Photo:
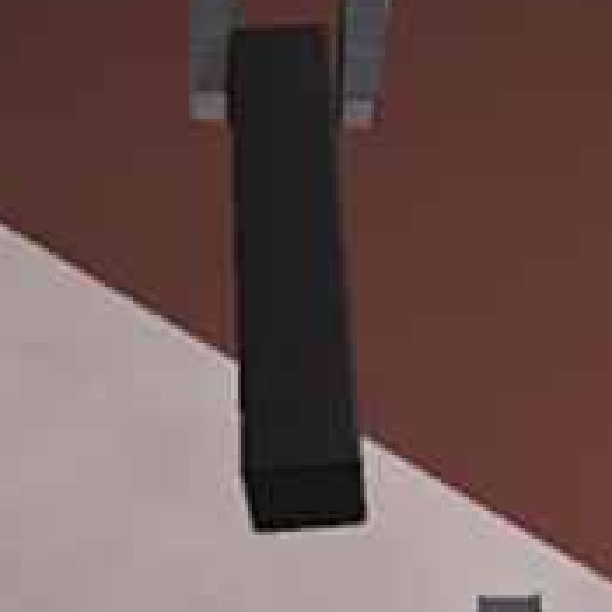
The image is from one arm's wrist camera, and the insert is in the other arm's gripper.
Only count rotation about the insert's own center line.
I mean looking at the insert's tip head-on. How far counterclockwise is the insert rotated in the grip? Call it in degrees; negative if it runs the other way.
6
